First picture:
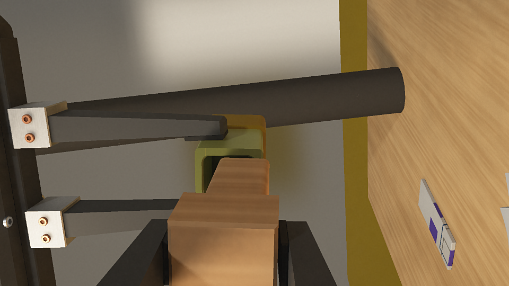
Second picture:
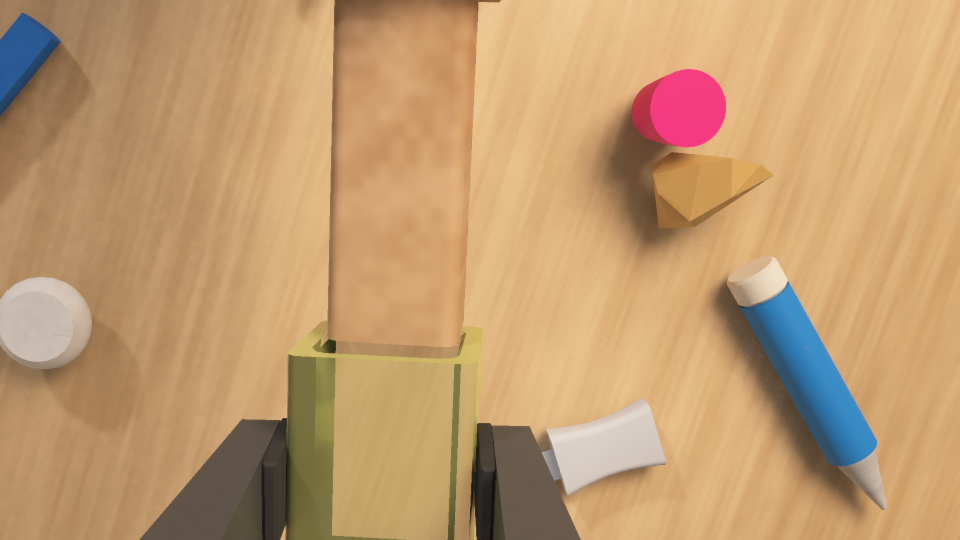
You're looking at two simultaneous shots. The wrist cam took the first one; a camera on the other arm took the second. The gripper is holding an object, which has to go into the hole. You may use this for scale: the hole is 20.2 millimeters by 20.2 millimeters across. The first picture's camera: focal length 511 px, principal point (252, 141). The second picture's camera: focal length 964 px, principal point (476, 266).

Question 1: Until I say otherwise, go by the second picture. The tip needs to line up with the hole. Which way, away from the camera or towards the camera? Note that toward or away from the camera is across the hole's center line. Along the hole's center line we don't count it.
towards
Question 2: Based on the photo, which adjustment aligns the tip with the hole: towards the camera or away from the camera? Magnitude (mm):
6 mm towards
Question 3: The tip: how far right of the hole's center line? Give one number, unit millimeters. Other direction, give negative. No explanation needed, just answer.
+1
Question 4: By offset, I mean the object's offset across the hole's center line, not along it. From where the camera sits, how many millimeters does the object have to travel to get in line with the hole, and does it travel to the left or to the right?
1 mm, to the left
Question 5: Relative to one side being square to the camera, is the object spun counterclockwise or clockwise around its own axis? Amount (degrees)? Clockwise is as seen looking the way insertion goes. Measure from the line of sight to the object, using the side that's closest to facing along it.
7° clockwise
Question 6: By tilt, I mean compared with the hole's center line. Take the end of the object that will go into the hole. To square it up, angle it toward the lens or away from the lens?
Toward the lens
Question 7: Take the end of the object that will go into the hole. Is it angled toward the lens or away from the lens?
Away from the lens
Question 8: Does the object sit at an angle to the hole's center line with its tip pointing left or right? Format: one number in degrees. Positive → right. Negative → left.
0
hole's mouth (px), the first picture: (228, 181)
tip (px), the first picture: (244, 182)
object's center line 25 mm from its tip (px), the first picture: (238, 204)
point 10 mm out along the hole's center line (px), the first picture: (227, 189)
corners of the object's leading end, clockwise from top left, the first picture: (219, 157), (269, 158), (268, 206), (219, 205)
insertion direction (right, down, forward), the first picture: [0.02, -0.23, 0.97]
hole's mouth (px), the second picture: (392, 340)
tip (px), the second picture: (398, 328)
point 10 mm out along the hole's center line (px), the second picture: (394, 275)
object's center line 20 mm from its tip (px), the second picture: (403, 202)
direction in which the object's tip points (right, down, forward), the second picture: [-0.05, 0.98, 0.18]
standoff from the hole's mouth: 1 mm
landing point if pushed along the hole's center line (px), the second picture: (398, 332)
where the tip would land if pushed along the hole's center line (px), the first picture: (244, 181)
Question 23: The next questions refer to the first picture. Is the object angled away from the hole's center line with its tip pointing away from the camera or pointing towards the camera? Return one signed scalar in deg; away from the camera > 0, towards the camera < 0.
-1
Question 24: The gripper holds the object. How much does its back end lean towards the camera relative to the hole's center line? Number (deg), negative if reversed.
-1
